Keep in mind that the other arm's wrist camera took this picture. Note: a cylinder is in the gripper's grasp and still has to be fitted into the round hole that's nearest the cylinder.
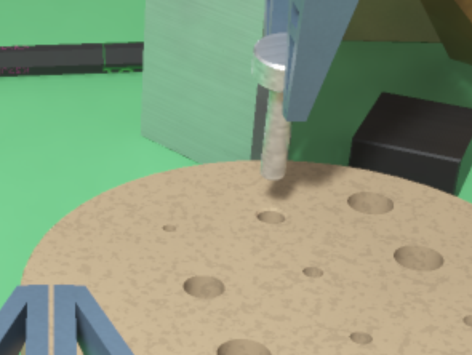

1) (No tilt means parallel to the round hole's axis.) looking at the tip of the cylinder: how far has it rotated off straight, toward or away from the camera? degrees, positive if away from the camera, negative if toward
+9°
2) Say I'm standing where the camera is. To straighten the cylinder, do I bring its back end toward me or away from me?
Away
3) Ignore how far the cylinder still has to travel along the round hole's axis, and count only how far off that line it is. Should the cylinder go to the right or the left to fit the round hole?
It should go to the right.
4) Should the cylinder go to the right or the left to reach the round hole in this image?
The right
